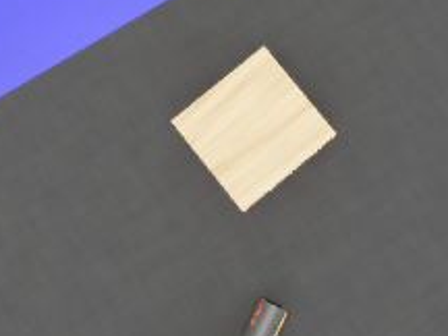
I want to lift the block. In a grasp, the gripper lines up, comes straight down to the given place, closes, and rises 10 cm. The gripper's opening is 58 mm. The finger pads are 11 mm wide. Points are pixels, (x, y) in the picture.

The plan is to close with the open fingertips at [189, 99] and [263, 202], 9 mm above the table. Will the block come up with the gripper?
Yes.
